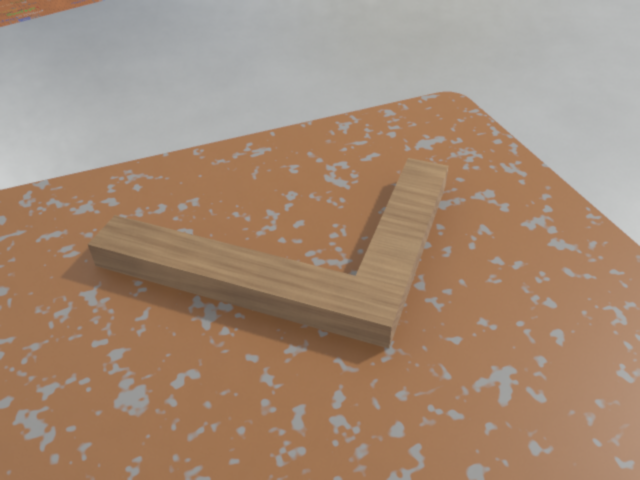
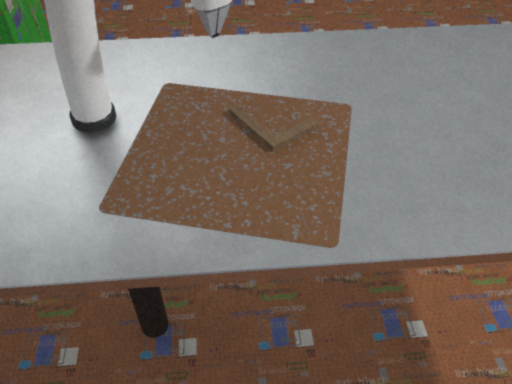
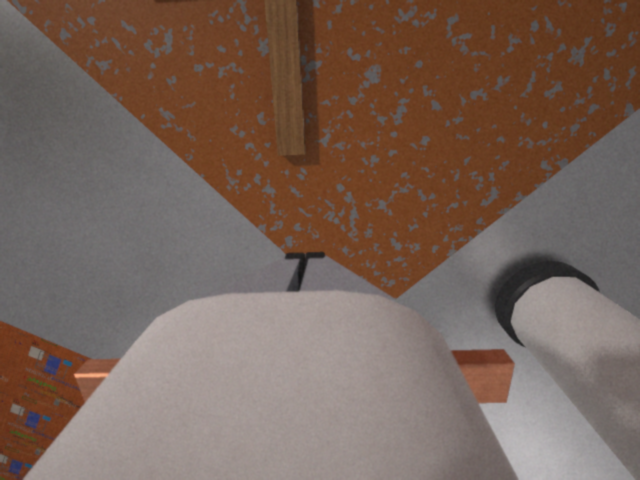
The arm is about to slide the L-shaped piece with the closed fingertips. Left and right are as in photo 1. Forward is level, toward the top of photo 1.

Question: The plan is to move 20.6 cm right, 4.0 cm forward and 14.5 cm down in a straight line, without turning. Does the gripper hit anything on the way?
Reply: No.
